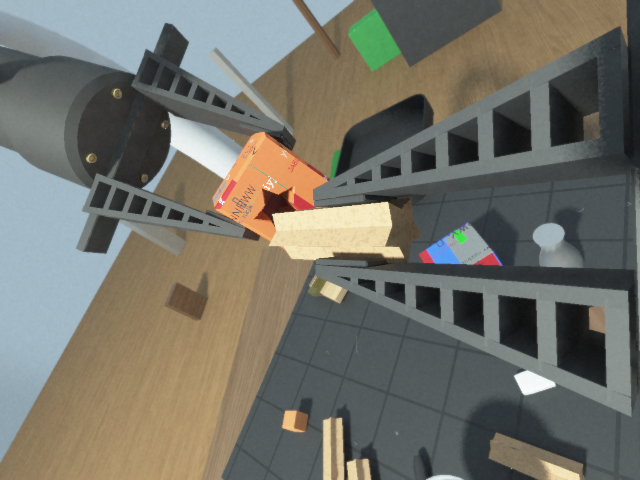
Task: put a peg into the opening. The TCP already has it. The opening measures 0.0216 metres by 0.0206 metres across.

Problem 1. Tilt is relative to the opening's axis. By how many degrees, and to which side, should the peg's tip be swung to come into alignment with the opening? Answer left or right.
26 degrees, right
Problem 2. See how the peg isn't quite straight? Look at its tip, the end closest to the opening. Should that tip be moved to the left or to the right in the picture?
Right
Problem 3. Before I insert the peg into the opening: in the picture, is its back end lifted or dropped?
Lifted
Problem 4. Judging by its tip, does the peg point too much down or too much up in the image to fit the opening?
down
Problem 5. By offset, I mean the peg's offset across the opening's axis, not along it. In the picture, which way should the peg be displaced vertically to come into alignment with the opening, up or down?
Up
